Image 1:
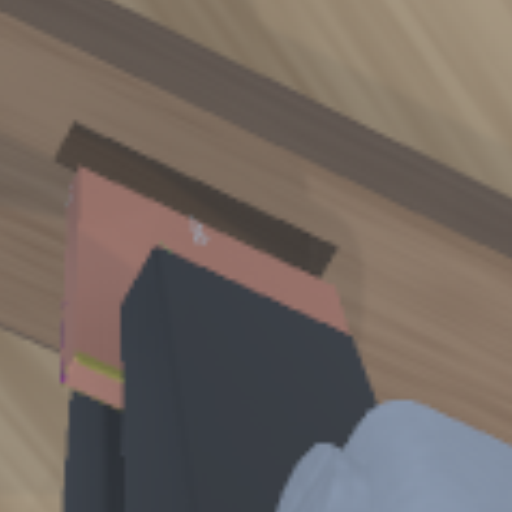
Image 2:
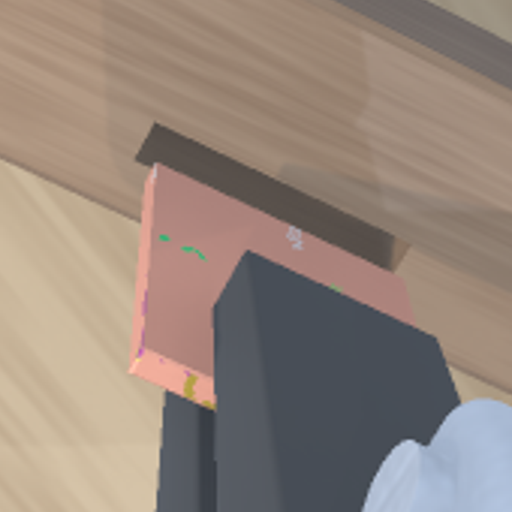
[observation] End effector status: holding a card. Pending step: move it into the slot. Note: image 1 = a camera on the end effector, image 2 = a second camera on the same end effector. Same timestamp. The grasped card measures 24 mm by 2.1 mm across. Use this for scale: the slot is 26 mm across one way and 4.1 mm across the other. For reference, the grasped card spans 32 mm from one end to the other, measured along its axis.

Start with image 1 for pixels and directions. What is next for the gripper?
It's lined up and straight, so push it straight in.
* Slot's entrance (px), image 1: [197, 204]
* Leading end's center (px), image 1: [203, 236]
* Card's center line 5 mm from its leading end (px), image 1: [207, 263]
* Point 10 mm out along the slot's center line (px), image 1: [204, 254]
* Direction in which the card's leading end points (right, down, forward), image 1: [-0.05, -0.29, 0.95]
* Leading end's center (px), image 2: [275, 230]
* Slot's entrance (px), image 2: [274, 202]
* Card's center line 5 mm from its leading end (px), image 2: [278, 255]
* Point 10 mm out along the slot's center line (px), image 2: [280, 251]
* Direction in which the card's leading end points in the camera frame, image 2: [-0.04, -0.30, 0.95]
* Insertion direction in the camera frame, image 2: [-0.04, -0.30, 0.95]
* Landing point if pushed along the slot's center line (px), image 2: [272, 200]
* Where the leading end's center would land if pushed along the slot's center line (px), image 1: [199, 206]
